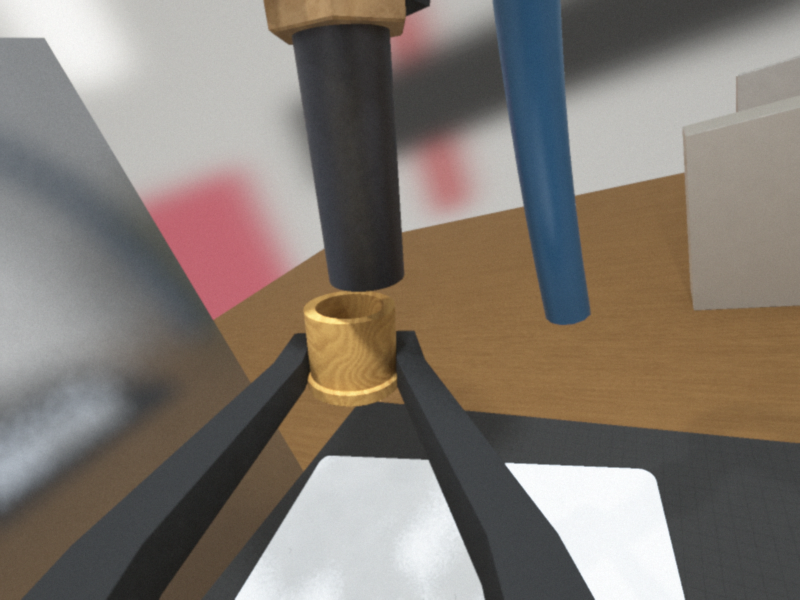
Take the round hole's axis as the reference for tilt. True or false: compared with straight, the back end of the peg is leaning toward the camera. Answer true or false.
true
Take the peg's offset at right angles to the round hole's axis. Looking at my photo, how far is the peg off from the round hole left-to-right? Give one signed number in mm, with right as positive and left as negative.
+5.9 mm
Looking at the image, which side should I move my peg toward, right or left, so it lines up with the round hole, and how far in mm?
Left, 5.9 mm
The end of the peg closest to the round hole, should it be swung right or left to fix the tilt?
It should be swung left.
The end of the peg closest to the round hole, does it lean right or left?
It leans right.
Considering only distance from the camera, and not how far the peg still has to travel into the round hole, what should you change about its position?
Move it farther from the camera
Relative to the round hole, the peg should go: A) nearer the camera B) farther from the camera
B
